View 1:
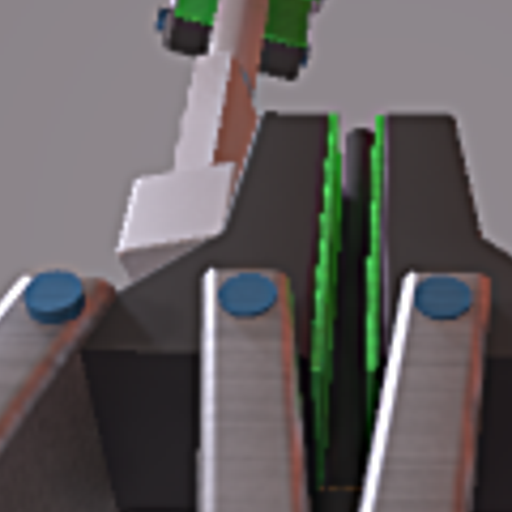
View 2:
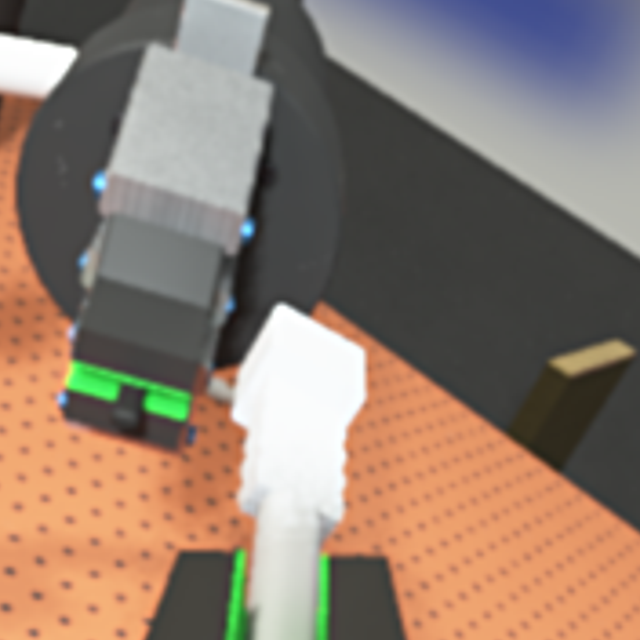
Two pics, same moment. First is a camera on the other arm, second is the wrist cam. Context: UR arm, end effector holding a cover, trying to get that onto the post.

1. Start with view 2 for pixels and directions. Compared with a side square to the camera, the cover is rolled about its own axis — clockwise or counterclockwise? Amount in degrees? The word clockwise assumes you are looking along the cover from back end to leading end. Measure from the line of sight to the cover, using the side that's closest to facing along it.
26 degrees clockwise
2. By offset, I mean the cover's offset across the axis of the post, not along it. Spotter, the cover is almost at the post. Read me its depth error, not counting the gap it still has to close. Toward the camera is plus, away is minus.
+19.3 mm
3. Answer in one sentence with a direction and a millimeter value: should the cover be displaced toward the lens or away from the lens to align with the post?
It should be displaced 19.3 mm away from the lens.
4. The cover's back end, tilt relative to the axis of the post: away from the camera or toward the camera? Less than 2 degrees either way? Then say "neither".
neither
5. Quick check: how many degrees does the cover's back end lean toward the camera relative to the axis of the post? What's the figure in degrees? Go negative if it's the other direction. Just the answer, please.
0
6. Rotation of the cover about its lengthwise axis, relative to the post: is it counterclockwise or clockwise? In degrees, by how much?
13 degrees clockwise
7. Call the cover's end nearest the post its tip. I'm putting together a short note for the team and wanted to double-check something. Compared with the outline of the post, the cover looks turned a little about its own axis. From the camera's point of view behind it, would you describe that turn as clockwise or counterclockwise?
Clockwise
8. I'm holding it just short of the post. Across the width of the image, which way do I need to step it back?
To the left.
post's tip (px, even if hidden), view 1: (362, 141)
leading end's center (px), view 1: (191, 289)
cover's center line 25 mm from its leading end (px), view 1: (215, 160)
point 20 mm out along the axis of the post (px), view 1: (367, 37)
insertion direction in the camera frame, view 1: [-0.02, 0.68, -0.73]
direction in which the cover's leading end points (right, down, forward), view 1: [-0.02, 0.68, -0.73]
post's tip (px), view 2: (123, 422)
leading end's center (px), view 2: (301, 363)
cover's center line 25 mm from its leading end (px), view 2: (295, 446)
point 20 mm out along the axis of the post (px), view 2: (103, 487)
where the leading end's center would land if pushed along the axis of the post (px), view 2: (301, 354)
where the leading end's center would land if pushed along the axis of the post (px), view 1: (188, 307)
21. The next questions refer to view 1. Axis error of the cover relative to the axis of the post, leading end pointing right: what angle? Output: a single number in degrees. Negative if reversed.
0
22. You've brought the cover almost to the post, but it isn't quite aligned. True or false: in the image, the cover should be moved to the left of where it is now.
False
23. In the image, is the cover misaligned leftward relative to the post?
Yes
